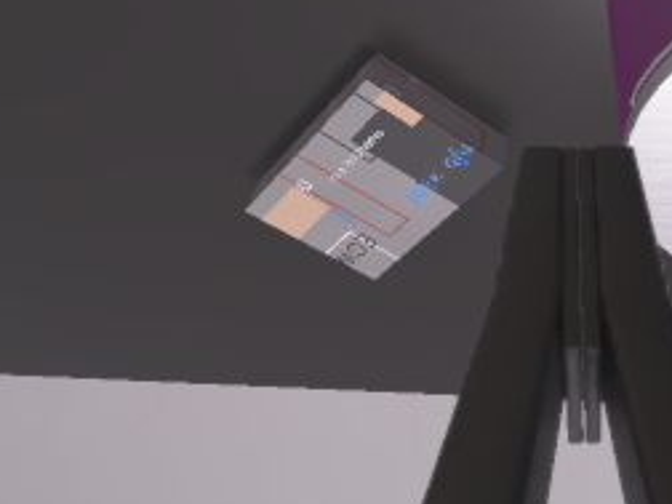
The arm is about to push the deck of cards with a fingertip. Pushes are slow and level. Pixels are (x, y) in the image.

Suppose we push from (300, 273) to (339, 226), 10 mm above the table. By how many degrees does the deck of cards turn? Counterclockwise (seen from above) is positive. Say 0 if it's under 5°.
0
